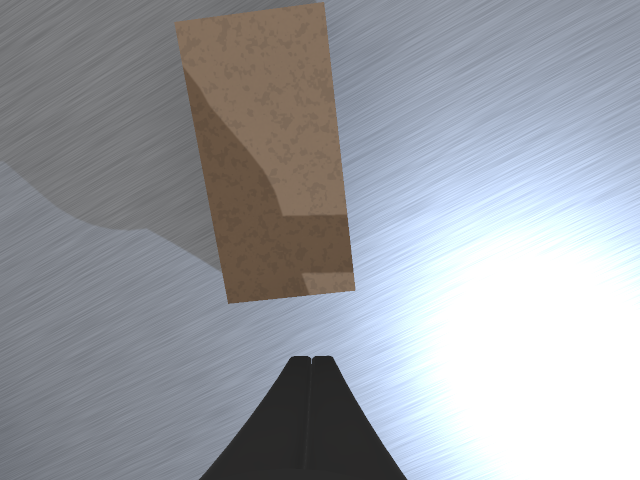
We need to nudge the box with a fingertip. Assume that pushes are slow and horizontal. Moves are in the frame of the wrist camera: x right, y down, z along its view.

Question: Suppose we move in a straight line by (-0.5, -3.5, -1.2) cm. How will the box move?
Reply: It slides along with almost no turn.

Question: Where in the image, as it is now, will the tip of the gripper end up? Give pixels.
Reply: (294, 258)

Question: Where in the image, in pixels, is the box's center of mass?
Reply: (278, 153)
